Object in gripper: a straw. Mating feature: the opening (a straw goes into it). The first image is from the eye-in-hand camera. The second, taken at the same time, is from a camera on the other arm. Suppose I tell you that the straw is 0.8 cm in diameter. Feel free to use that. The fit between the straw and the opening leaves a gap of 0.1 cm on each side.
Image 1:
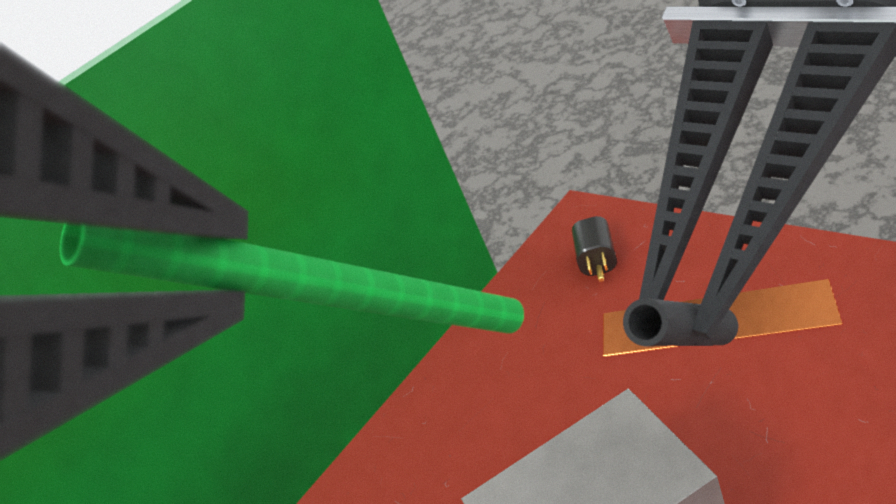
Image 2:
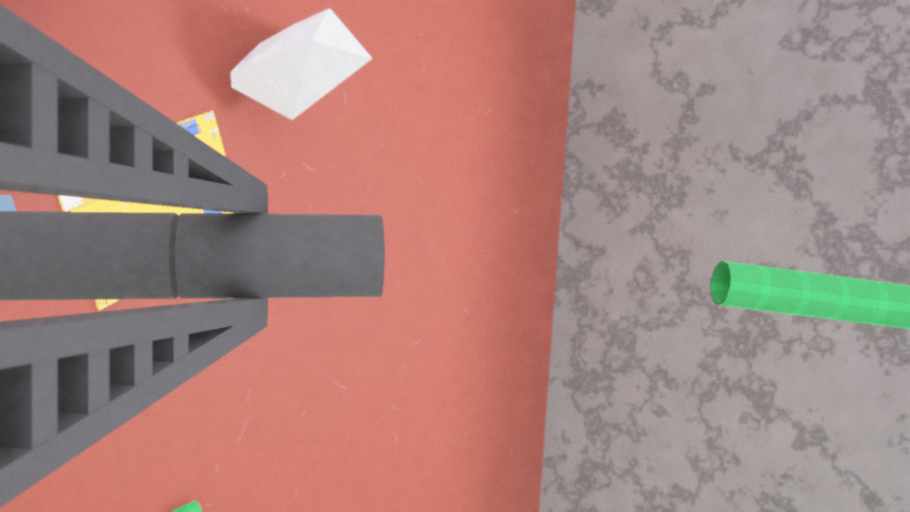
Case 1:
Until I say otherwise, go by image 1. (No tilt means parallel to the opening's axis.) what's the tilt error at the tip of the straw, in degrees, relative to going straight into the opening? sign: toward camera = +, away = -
+6°
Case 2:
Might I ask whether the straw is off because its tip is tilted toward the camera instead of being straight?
Yes
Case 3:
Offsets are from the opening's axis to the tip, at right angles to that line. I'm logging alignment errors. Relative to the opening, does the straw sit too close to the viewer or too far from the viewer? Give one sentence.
It sits too far from the viewer.
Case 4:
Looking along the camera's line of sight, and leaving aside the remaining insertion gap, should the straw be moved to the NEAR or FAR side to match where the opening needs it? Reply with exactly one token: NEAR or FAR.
NEAR
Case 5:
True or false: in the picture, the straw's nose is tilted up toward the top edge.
False
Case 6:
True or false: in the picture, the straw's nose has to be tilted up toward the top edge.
True
